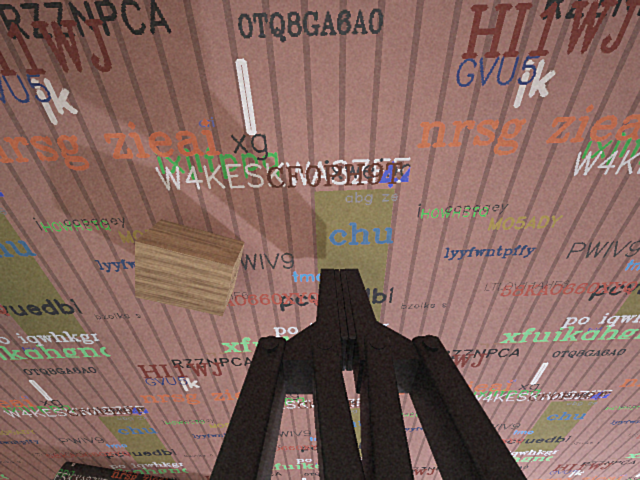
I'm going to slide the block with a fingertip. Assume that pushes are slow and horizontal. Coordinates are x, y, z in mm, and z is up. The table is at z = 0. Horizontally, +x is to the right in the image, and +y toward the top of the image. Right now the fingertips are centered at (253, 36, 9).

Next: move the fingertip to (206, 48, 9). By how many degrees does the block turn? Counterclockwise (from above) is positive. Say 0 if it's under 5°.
20

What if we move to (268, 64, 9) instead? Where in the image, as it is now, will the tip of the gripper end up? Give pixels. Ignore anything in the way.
(380, 226)

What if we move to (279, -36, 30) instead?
(389, 423)
